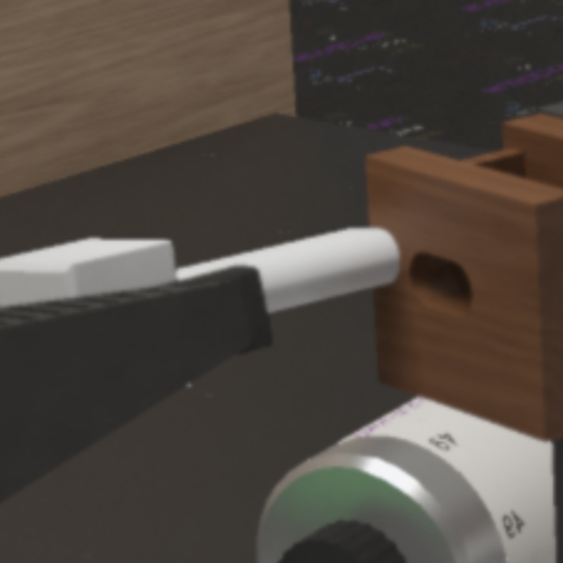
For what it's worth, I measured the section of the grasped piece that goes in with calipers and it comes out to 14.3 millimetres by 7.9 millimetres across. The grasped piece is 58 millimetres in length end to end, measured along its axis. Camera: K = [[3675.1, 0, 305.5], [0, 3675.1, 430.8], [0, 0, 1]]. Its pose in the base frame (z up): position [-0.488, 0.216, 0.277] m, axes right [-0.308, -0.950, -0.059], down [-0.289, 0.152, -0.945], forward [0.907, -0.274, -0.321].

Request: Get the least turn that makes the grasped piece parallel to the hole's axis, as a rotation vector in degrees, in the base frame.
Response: [-2, -1, -3]
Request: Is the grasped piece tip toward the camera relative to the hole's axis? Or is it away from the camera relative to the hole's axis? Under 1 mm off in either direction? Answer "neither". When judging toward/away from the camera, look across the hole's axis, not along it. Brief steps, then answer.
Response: Tip at (368, 256), hole at (440, 283)
Gap along the axis ≈ 0.5 mm
Pushed straight in, it lands at (371, 255)
Its miss has a component of 59.5 px away from the camera
Scale that way ≈ 3.96 px/mm
Offset = 59.5 / 3.96 = 15.0 mm
So: away
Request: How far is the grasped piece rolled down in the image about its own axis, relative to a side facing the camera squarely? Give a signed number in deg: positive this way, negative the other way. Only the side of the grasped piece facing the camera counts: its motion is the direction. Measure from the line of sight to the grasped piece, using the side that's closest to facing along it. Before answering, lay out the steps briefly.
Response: Across its tip, its midline runs from (364, 229) to (372, 282)
Square to the camera, that would run from (362, 229) to (374, 282)
So it's rolled about 9° down in the image
So: +9
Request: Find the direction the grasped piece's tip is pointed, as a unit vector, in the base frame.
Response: [0.35, -0.94, -0.03]
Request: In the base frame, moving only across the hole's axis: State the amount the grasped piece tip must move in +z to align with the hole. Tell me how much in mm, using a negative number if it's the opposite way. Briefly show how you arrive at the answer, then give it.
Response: Move down in the image ≈ 6.5 mm, along [-0.33, -0.10, -0.94]
Move away from the camera ≈ -15.0 mm, along [0.89, 0.29, -0.34]
z: 6.5 × -0.94 + -15.0 × -0.34 = -1.0 mm
So: -1.0
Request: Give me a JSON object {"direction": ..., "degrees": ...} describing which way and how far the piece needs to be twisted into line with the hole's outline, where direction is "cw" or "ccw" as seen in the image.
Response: {"direction": "cw", "degrees": 10}
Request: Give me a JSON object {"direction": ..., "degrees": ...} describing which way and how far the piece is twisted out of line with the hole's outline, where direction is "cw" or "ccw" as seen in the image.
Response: {"direction": "ccw", "degrees": 10}
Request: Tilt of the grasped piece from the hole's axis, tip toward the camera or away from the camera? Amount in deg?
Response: away, 3°
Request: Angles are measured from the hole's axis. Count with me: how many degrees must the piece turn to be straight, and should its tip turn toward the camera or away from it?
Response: 3 degrees, toward the camera.
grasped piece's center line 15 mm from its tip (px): (287, 275)
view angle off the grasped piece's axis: 53°
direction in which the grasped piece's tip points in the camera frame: [0.78, -0.21, 0.58]
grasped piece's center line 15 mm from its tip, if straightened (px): (284, 277)
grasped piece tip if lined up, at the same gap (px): (437, 284)
